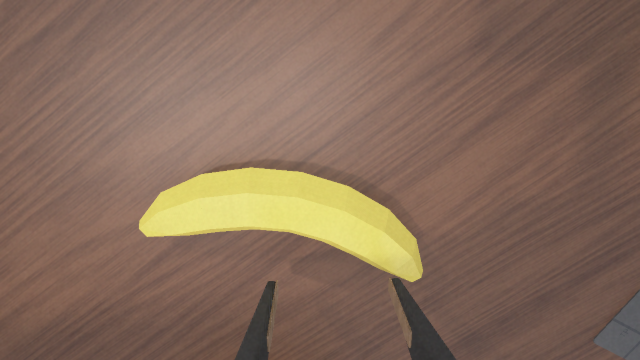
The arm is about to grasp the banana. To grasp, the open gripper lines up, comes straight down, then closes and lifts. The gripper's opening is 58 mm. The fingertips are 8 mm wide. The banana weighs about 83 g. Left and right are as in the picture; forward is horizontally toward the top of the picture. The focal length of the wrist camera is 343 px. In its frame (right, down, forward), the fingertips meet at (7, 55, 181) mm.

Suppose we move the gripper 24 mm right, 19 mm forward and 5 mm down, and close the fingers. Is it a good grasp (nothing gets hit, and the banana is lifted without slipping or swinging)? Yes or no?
No

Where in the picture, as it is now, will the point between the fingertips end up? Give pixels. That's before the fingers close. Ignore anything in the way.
(379, 248)

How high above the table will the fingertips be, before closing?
15 mm

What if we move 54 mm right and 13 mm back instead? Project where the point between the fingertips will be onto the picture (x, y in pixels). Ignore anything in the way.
(432, 304)

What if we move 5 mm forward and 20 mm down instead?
(331, 257)

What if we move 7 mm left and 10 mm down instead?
(319, 274)

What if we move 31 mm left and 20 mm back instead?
(275, 317)
